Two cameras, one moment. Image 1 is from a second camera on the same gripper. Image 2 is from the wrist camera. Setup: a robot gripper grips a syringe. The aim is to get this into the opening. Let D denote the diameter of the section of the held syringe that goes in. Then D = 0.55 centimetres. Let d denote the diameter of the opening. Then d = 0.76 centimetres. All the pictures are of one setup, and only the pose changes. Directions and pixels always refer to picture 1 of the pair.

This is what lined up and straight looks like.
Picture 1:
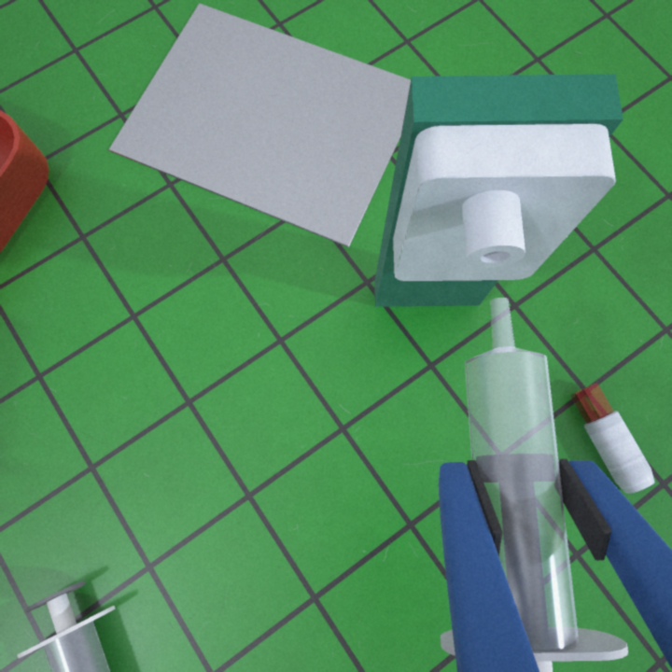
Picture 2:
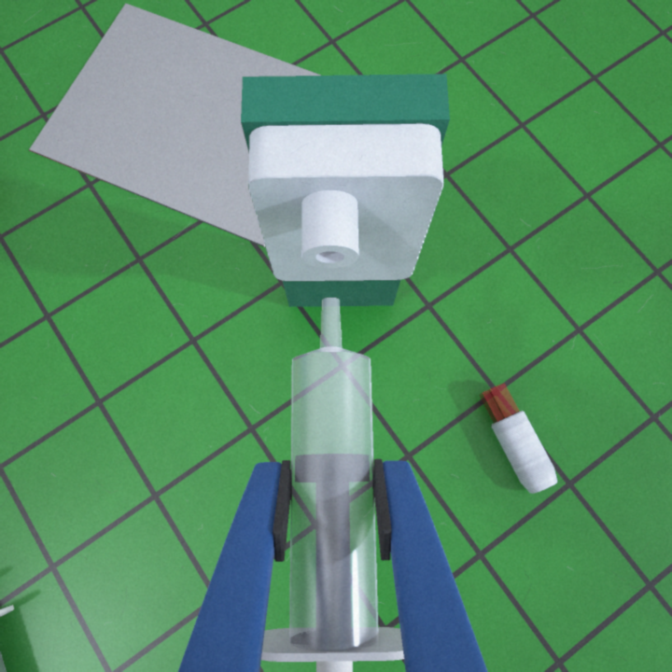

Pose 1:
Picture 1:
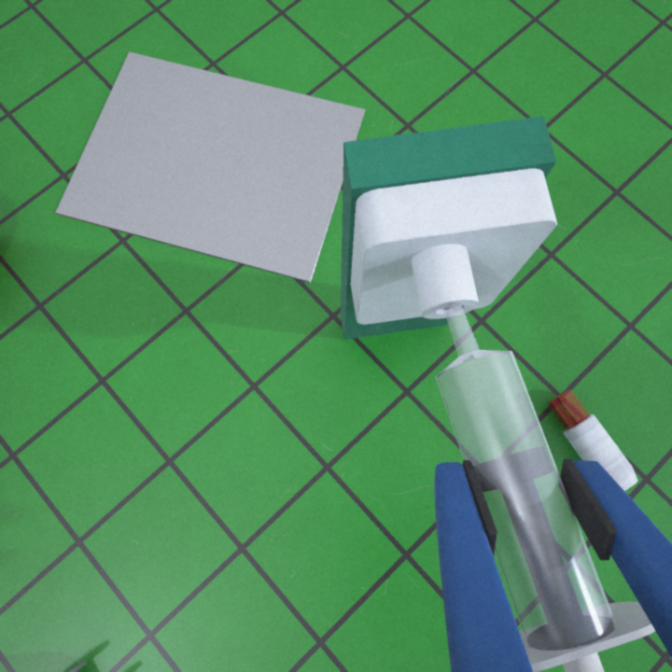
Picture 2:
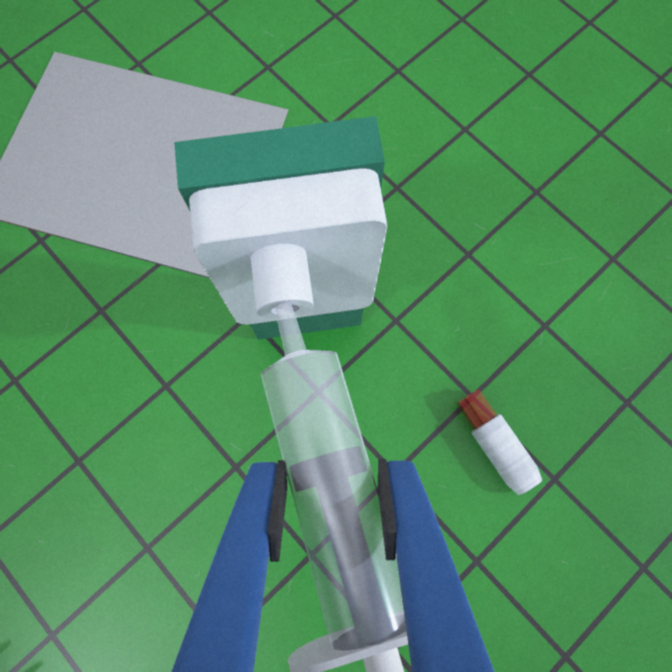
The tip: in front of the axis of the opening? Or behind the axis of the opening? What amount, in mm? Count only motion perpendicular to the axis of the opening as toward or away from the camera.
4 mm in front

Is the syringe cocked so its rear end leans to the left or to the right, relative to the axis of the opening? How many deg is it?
8 degrees right
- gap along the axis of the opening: 0 mm

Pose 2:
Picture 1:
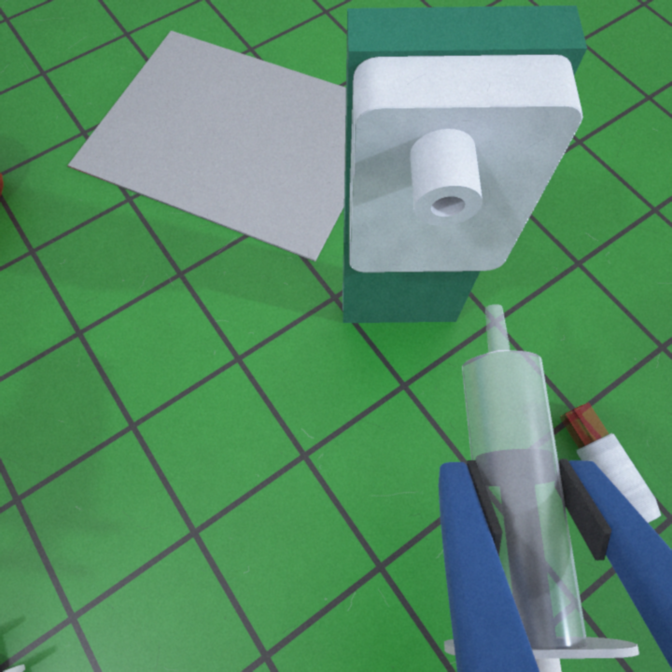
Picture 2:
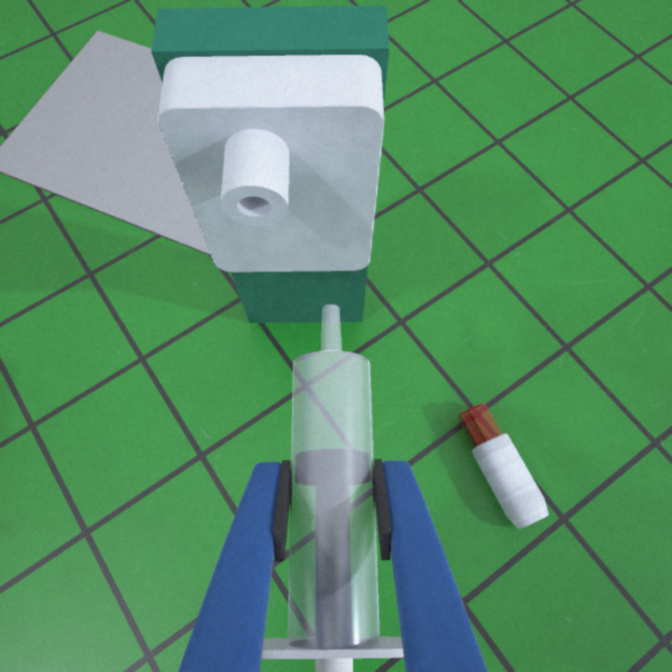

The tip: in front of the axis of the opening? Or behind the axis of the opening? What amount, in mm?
34 mm behind

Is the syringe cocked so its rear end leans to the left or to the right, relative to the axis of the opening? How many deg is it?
0 degrees
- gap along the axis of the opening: 11 mm

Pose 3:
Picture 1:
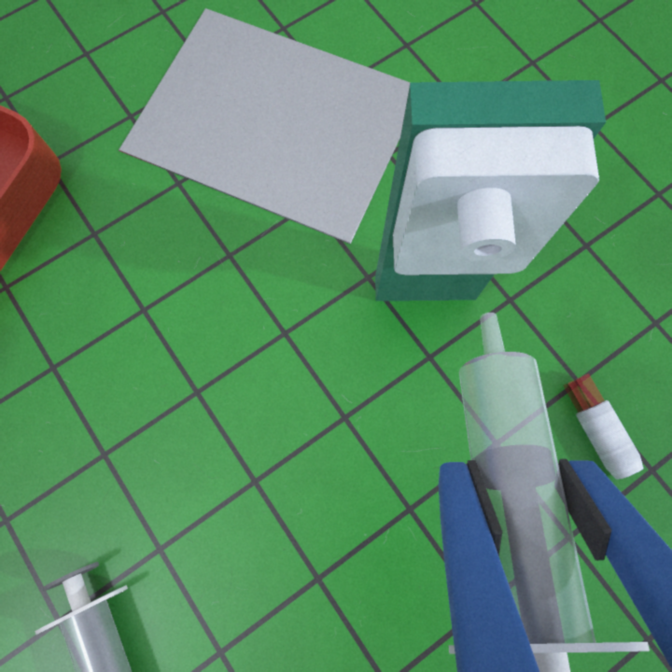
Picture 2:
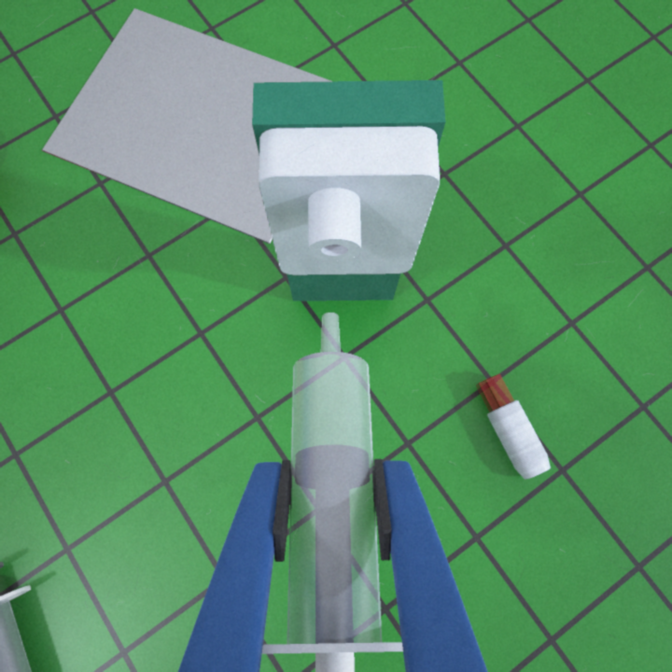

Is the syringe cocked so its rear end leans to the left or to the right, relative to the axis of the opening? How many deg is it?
4 degrees right
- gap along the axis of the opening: 20 mm

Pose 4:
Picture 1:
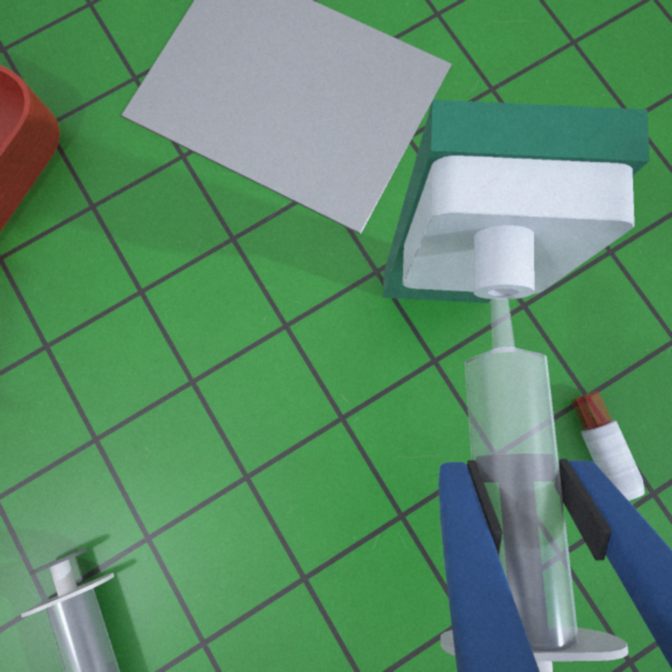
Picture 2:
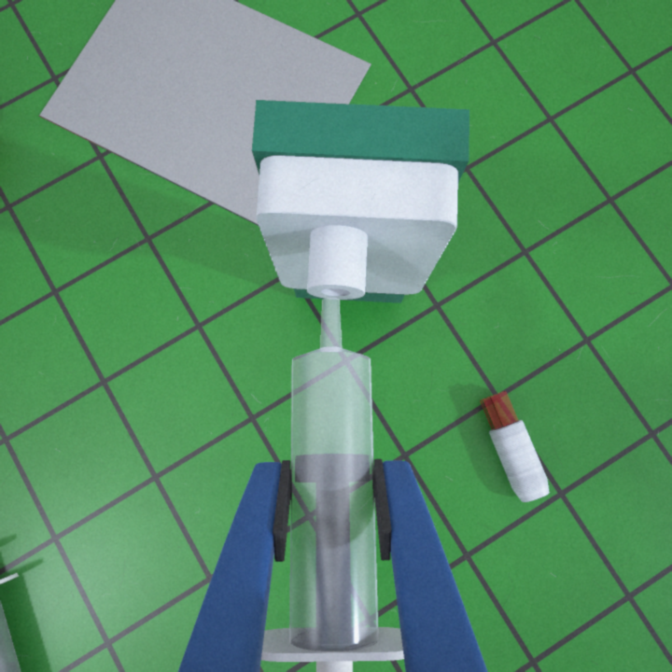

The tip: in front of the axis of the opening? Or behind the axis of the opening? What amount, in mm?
1 mm in front

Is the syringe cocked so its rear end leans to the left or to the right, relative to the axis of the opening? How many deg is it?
5 degrees right
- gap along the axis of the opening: 2 mm
